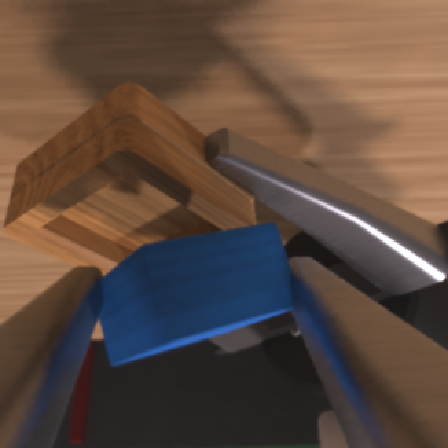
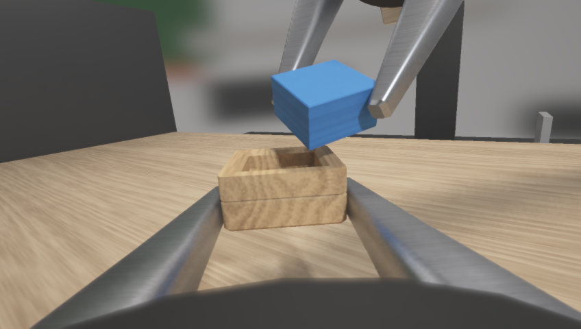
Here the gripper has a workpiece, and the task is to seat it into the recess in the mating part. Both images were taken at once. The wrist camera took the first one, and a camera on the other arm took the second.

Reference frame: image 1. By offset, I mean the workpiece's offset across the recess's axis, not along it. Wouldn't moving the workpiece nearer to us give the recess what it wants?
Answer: No
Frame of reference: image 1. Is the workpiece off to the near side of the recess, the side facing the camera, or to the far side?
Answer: near
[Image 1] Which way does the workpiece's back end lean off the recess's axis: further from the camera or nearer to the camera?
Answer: Further
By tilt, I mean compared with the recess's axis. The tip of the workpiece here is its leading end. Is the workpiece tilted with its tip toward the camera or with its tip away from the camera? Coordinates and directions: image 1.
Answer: It's tilted 19° with its tip toward the camera.
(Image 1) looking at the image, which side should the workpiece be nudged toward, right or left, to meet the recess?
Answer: left
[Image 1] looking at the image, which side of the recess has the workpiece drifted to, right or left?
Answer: right
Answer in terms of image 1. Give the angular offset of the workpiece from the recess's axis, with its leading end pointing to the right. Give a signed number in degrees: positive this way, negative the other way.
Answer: -17
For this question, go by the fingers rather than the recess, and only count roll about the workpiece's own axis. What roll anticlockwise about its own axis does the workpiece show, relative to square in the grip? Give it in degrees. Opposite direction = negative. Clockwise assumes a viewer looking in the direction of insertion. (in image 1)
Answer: -28
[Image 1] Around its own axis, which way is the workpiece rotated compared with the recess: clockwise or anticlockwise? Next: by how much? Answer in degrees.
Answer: 23° anticlockwise
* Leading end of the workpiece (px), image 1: (179, 254)
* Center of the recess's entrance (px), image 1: (132, 234)
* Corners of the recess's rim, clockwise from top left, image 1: (39, 233), (127, 177), (222, 235), (136, 277)
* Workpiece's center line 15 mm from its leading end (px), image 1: (197, 314)
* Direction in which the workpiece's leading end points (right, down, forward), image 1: [-0.29, -0.93, 0.20]
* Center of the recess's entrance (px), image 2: (281, 158)
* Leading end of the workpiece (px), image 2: (322, 120)
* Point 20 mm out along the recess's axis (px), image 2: (278, 116)
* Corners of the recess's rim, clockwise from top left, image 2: (248, 152), (314, 148), (324, 164), (239, 170)
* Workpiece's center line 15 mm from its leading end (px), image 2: (323, 91)
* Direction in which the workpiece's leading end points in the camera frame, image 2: [0.06, 0.76, 0.65]
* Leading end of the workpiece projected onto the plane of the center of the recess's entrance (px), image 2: (323, 154)
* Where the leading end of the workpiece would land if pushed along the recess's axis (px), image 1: (180, 200)
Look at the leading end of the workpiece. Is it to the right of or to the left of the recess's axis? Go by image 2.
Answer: Right
